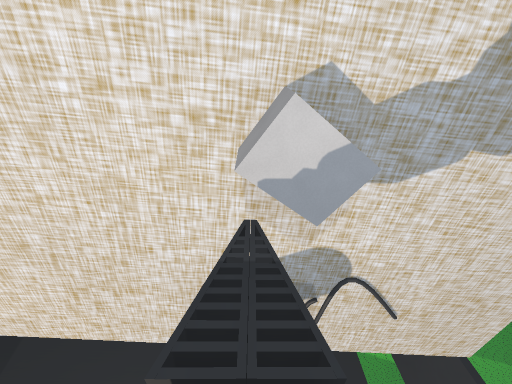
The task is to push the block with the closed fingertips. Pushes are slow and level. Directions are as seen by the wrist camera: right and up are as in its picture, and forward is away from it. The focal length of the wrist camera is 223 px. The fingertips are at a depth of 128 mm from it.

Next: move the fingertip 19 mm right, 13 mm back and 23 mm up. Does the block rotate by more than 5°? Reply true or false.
false
